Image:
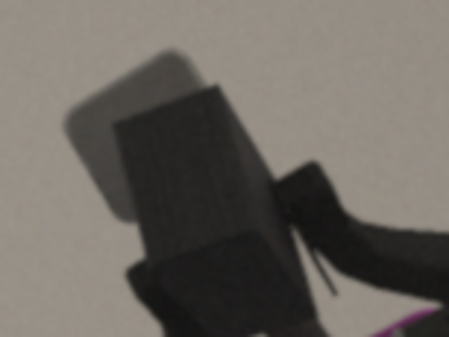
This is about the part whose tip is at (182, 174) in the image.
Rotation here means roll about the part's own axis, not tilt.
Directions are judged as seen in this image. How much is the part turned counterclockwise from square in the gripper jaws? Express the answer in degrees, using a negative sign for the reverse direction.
-13

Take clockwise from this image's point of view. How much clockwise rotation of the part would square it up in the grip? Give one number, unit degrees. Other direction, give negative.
-13

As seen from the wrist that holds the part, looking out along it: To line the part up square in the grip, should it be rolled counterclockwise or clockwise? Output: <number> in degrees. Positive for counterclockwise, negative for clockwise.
-13

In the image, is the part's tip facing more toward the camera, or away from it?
Toward
